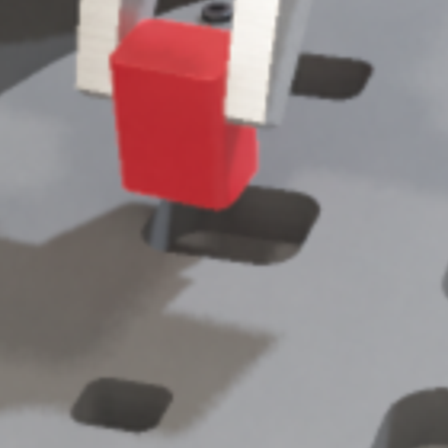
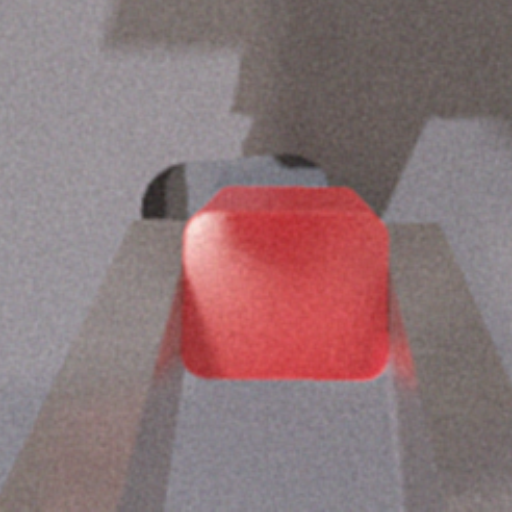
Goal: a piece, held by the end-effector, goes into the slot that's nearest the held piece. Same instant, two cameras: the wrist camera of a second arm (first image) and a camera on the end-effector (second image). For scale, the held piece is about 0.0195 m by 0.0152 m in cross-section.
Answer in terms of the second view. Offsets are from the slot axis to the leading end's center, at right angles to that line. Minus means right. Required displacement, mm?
6.6 mm
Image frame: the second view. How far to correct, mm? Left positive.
6.6 mm
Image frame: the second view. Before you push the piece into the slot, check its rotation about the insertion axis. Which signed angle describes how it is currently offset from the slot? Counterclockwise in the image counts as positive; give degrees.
-6°
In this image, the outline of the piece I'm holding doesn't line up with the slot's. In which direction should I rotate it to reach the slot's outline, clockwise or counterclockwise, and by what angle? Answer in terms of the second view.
Counterclockwise, 6°.
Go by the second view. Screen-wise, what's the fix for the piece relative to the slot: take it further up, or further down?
Take it further down on the screen.
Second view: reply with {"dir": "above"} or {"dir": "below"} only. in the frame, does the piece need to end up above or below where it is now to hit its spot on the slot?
{"dir": "below"}
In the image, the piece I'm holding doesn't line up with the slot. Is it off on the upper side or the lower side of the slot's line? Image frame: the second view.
upper
